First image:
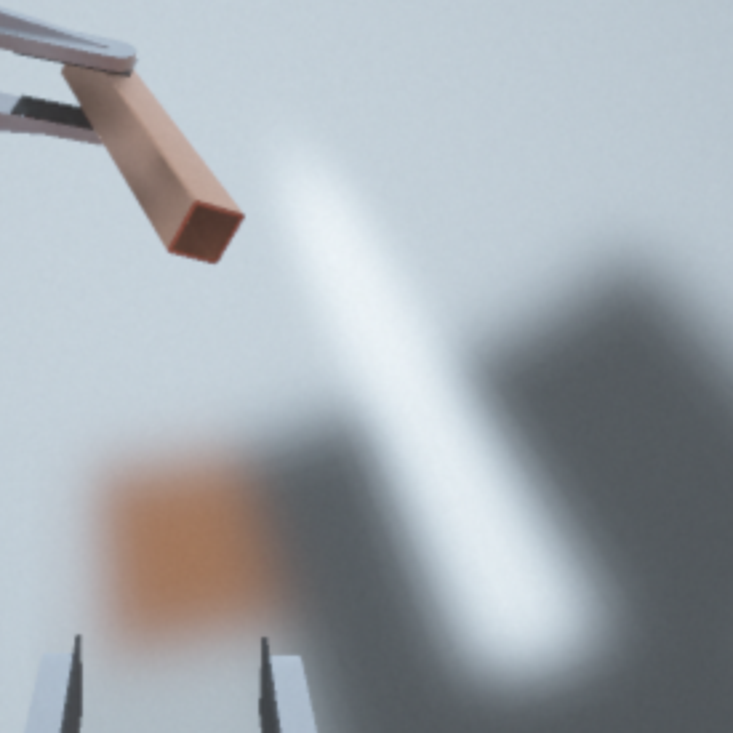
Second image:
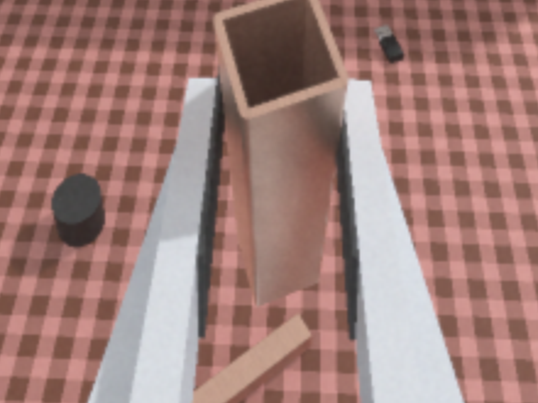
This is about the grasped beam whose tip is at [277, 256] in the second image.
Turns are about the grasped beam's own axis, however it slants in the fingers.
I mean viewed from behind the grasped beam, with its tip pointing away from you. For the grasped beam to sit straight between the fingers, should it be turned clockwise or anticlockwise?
Clockwise

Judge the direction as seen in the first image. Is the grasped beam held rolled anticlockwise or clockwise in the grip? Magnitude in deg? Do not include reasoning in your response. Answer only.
Clockwise, 19°

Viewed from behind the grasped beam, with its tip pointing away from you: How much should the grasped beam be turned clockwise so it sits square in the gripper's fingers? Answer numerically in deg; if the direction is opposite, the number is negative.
+19
